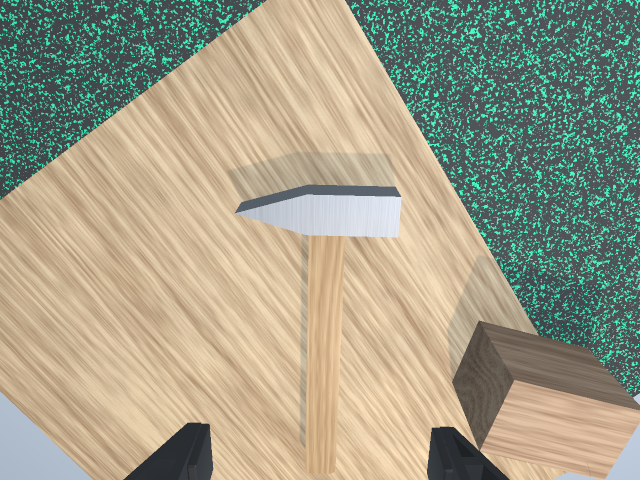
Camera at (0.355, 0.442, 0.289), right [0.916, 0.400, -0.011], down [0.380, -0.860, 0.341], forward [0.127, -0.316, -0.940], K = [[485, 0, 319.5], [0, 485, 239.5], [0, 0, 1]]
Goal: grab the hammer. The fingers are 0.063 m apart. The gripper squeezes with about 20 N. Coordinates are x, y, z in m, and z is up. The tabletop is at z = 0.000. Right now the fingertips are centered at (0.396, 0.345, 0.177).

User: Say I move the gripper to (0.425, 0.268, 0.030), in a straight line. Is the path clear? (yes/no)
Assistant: yes
